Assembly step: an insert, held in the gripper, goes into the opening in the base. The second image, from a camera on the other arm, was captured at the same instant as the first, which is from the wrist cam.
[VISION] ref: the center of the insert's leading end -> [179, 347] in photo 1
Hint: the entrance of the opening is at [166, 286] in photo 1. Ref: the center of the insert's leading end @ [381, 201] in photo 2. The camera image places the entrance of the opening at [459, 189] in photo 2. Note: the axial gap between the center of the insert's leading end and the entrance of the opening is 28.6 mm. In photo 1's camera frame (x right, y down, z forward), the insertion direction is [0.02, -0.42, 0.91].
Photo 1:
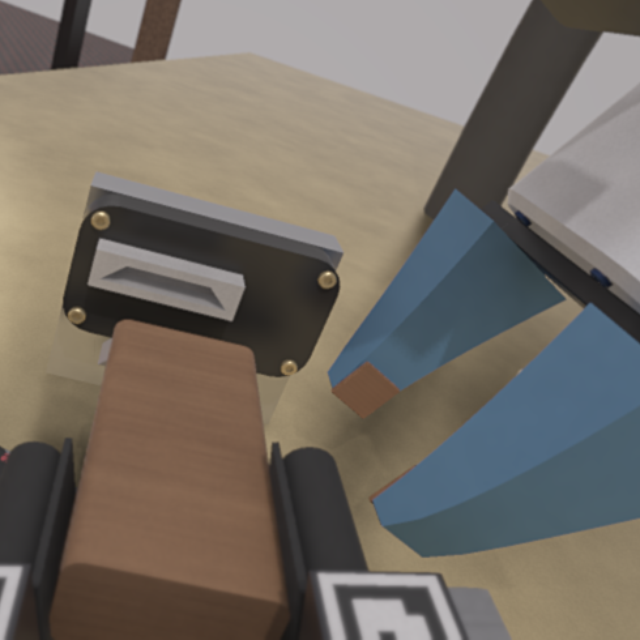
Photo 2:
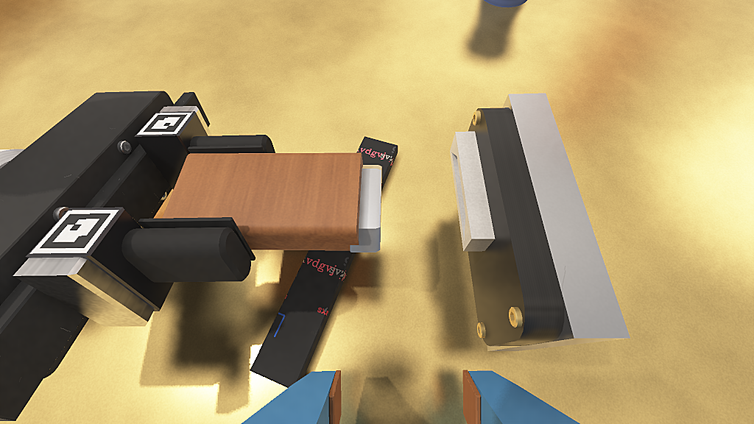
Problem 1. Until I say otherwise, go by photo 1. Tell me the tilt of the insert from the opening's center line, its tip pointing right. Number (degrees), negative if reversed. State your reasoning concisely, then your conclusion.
Tip at [179, 347]
50 mm back along its center line: [171, 506]
If it were straight, that would be at [178, 506]
The difference has a component of 6.9 px left
At about 5.66 px/mm, that's 6.9 / 5.66 = 1.2 mm
Its tail end leans asin(1.2 / 50) = 1° that way, so its tip points right
Answer: 1
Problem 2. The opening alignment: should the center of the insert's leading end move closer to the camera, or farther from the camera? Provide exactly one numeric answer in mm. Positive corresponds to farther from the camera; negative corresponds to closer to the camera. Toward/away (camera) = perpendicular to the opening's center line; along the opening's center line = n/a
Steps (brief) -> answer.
Photo 1: tip at [179, 347], opening at [166, 286]
Photo 2: tip at [381, 201], opening at [459, 189]
Let g be the gap along the axis, d the offset away from photo 1's camera, and s the offset to the right in photo 1
s ≈ 3.9 mm
In photo 1 it looks 15.0 mm out along the axis: 0.48 g + 0.88 d - 0.02 s = 15.0
In photo 2 it looks 27.4 mm out along the axis: 0.97 g + 0.16 d - 0.17 s = 27.4
Solving: g = 28.7 mm, d = 1.5 mm
Answer: -1.5
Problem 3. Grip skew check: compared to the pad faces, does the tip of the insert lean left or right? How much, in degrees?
right, 1 degree
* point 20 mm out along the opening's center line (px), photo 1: [164, 322]
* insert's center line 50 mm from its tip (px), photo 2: [245, 200]
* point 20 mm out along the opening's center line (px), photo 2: [404, 190]
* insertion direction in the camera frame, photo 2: [1.00, -0.02, -0.03]
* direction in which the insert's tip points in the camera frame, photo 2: [1.00, 0.00, -0.04]
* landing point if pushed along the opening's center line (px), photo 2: [460, 199]
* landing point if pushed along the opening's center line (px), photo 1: [179, 291]
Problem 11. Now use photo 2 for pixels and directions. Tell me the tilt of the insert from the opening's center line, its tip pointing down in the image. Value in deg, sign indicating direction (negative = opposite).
1
